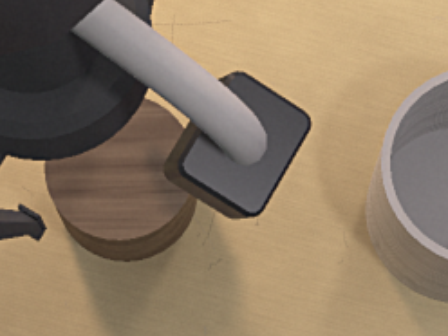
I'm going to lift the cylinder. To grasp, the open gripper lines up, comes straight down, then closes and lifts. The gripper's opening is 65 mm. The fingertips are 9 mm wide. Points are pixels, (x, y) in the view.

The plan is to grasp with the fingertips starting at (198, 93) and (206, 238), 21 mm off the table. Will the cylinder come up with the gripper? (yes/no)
no
